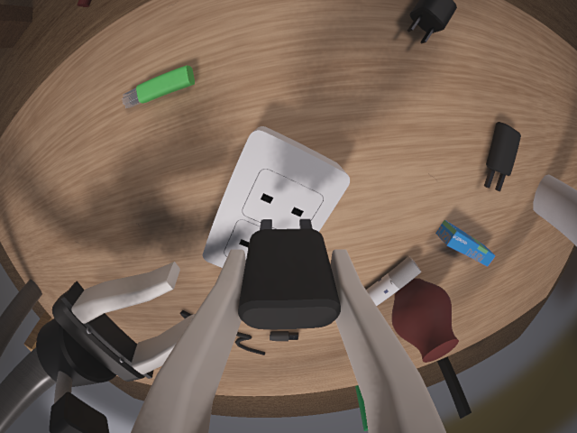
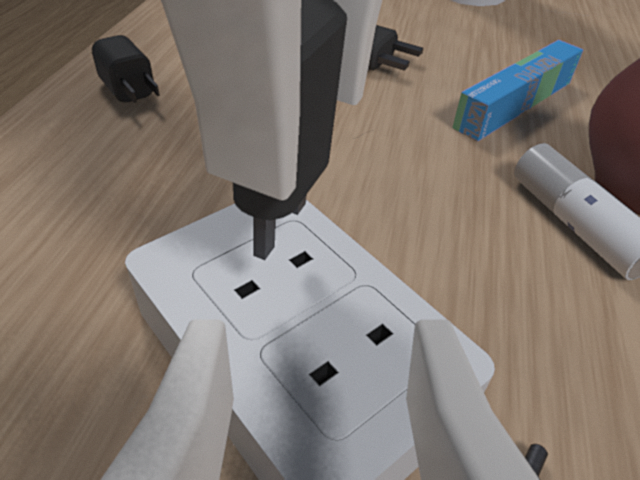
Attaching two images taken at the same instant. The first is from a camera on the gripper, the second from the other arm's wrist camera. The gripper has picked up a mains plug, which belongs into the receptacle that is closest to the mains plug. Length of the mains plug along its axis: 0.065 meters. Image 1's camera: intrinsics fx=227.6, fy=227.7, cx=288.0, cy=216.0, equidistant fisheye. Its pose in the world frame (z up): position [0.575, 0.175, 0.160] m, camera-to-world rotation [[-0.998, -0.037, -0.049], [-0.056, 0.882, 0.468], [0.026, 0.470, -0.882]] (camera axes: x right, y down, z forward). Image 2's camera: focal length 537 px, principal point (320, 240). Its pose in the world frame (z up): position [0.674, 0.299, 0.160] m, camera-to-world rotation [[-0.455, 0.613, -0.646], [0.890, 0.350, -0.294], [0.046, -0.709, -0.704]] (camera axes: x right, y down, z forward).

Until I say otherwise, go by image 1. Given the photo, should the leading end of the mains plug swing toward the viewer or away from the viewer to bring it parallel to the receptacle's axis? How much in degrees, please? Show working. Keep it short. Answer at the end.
If it were straight, the mains plug would be seen about 29° from end-on
It's seen about 32° from end-on
Its tail end leans 32 - 29 = 3° away from the viewer, so its leading end points toward the viewer
Final answer: 3 degrees away
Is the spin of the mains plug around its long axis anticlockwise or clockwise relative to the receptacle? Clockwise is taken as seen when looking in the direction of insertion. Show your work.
Across its leading end, its midline runs from (261, 221) to (310, 221)
Matched to the receptacle, that would run from (263, 212) to (307, 230)
So it's rolled about 27° anticlockwise
Final answer: anticlockwise
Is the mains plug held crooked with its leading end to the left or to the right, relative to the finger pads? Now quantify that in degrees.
2 degrees left
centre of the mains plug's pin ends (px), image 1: (285, 221)
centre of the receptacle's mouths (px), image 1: (282, 205)
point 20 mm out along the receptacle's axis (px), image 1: (282, 220)
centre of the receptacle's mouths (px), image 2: (274, 273)
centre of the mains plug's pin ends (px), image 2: (280, 229)
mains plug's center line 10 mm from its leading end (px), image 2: (282, 205)
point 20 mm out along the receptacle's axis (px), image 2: (274, 230)
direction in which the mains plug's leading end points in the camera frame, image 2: [-0.09, 0.70, 0.71]
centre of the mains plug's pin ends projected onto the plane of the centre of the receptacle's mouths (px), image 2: (281, 271)
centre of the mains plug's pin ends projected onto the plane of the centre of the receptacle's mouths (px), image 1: (285, 207)
